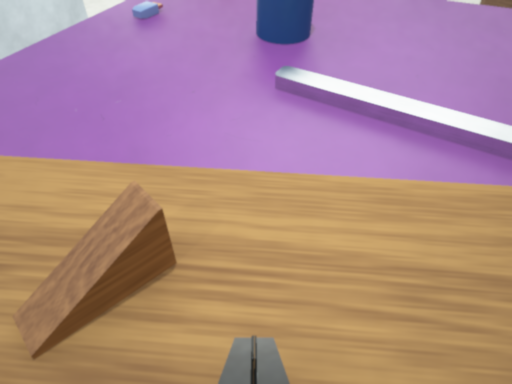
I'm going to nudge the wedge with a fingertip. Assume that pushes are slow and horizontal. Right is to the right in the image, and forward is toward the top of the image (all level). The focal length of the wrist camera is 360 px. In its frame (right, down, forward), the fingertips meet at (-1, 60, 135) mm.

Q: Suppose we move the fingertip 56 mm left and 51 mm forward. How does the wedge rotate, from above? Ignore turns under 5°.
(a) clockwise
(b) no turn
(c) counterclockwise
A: c

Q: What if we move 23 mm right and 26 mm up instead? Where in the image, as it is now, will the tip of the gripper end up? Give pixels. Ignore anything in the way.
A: (325, 321)

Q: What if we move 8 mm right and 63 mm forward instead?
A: (270, 223)

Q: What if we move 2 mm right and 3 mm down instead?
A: (258, 355)

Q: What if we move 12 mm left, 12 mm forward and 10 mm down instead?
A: (224, 331)
